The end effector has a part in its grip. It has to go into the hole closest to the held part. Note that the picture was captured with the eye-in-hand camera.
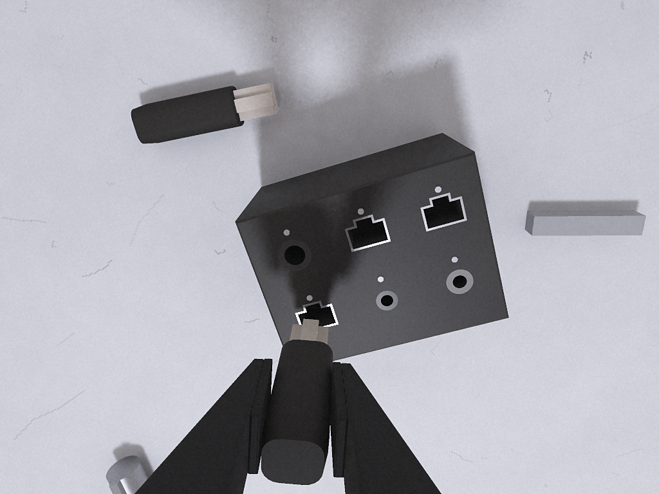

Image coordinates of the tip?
(310, 333)
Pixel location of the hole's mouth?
(316, 318)
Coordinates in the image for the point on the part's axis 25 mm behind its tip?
(304, 379)
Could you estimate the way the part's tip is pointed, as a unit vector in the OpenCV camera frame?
[0.03, -0.33, 0.94]
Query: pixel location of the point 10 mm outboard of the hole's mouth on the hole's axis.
(315, 333)
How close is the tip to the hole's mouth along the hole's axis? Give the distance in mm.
11 mm
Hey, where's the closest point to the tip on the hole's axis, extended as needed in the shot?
(314, 335)
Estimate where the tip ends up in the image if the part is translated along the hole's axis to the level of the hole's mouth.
(312, 317)
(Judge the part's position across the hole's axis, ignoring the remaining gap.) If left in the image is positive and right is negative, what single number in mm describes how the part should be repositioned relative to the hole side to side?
-2 mm
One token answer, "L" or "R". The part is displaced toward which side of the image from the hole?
L
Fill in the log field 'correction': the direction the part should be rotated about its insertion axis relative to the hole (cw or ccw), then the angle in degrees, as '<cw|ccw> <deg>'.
ccw 21
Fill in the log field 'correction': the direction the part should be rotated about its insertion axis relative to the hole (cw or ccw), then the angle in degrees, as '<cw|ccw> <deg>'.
ccw 21
